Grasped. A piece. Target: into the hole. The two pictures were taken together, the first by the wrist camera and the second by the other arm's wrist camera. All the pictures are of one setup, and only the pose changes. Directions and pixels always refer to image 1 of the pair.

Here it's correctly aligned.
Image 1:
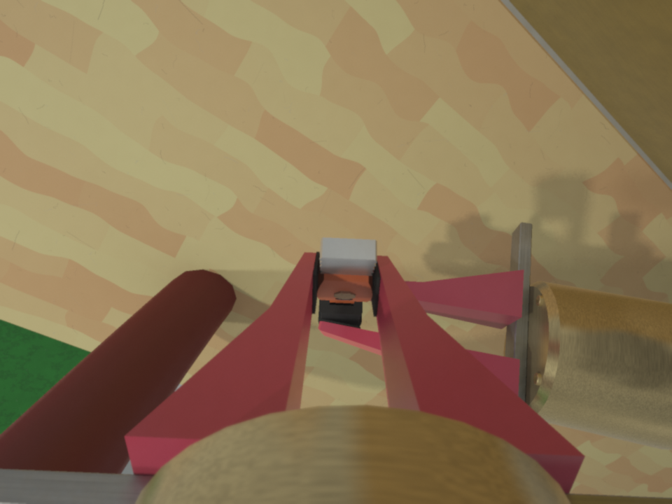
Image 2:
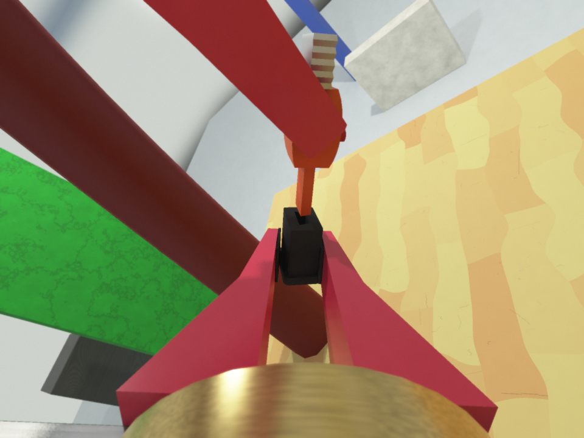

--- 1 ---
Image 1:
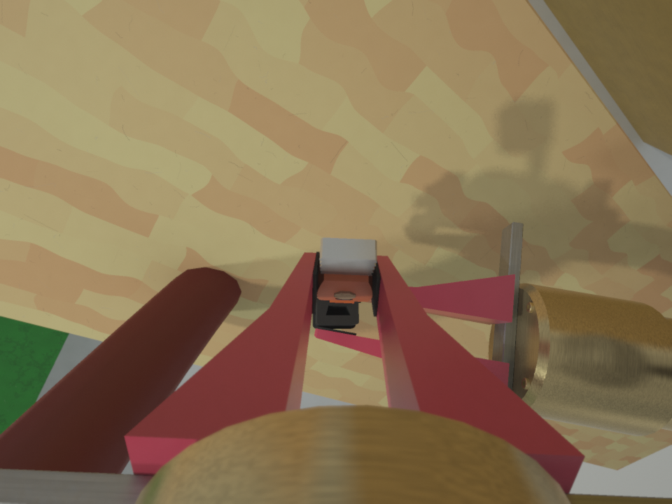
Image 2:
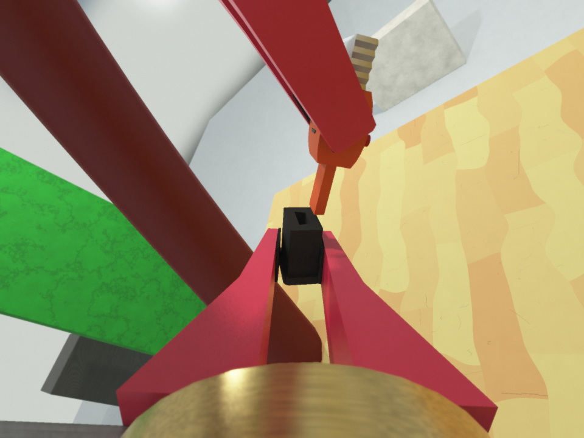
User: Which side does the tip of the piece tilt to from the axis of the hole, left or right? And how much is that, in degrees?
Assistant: 4° right
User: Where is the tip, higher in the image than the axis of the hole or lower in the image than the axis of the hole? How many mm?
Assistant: 5.2 mm higher
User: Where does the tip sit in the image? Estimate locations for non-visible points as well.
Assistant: (341, 298)
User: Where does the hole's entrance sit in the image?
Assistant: (338, 310)
